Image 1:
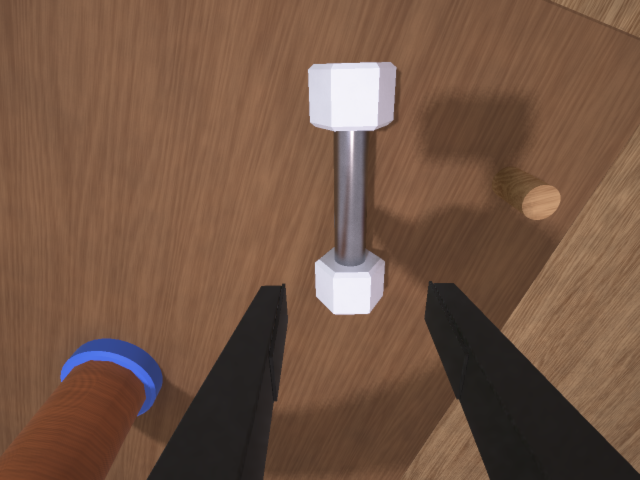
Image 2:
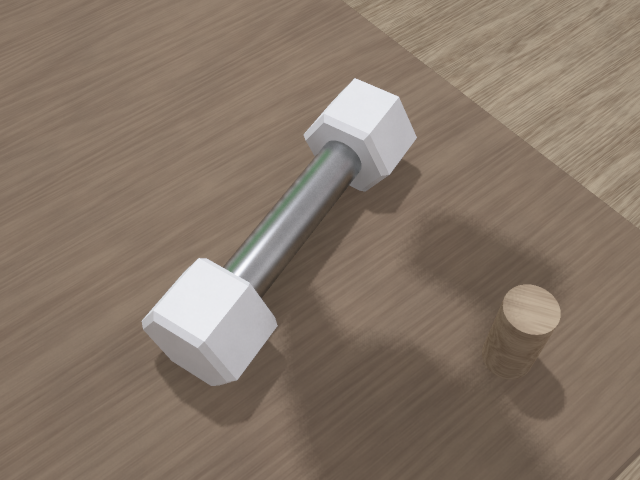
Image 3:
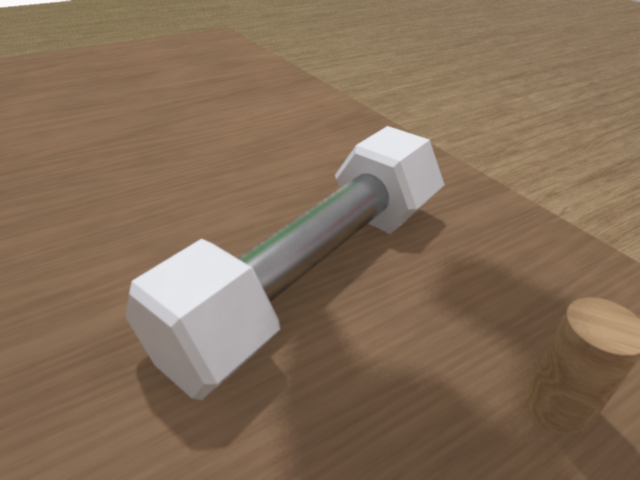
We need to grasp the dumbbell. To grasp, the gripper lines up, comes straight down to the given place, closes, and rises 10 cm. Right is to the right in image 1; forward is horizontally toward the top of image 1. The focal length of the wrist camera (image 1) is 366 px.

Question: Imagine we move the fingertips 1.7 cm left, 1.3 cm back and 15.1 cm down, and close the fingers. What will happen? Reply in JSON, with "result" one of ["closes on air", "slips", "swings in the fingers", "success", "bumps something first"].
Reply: {"result": "bumps something first"}
